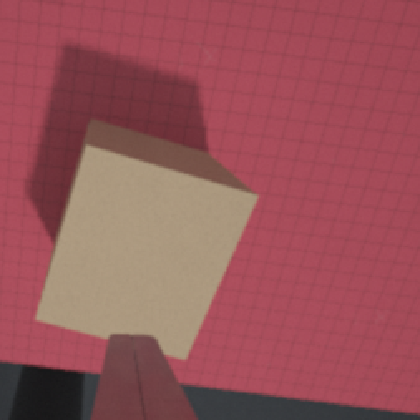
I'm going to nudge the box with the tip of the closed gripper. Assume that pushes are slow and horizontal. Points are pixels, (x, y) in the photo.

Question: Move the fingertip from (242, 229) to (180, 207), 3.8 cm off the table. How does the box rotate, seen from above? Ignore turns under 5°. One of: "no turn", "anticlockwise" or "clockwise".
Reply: anticlockwise
